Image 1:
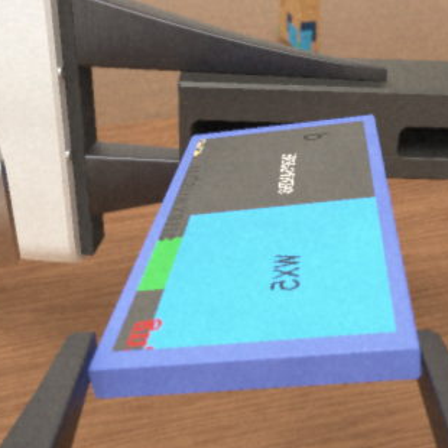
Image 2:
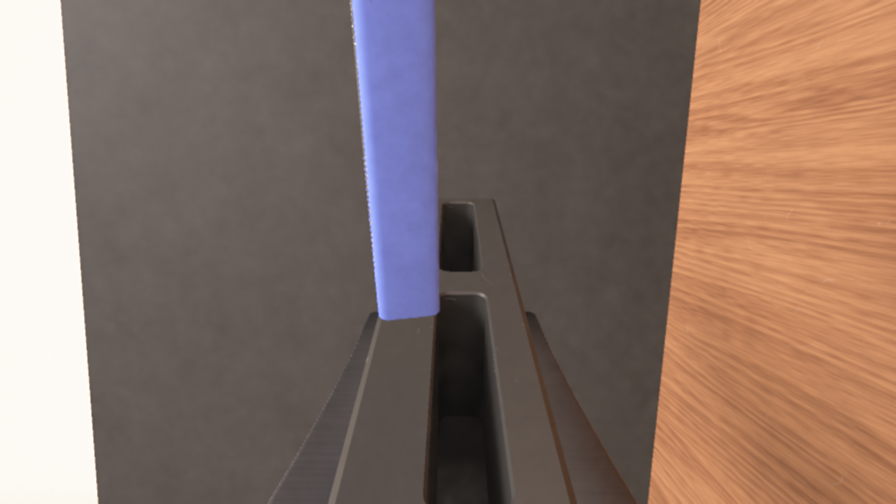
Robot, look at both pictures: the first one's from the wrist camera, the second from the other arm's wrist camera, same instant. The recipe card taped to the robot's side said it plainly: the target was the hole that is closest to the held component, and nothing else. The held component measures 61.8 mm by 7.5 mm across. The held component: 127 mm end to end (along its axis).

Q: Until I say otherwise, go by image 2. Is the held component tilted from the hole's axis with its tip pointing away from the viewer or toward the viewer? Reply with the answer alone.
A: Away
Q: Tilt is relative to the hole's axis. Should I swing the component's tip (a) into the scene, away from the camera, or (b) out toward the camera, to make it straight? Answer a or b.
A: b
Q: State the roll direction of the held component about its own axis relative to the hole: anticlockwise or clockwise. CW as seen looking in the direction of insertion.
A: Anticlockwise
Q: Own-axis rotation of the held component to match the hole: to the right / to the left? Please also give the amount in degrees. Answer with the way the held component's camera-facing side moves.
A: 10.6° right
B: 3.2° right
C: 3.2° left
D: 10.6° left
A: D
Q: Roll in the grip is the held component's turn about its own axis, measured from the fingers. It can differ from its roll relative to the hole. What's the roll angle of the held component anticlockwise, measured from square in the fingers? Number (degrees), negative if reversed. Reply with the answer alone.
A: 8.3
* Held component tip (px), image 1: x=282, y=135
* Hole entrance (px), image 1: x=278, y=138
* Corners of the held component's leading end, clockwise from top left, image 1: x=191, y=135, x=374, y=114, x=375, y=135, x=195, y=155
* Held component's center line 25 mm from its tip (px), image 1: x=278, y=163
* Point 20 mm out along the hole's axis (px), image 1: x=280, y=158
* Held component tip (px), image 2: x=391, y=217
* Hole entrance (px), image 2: x=464, y=369
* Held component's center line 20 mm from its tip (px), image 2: x=383, y=100
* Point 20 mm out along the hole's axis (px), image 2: x=465, y=280
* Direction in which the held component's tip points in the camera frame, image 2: [0.01, 0.88, 0.47]
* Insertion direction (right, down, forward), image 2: [0.01, 0.92, 0.40]
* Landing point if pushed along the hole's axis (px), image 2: x=398, y=370
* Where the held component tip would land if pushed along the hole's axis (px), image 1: x=279, y=105
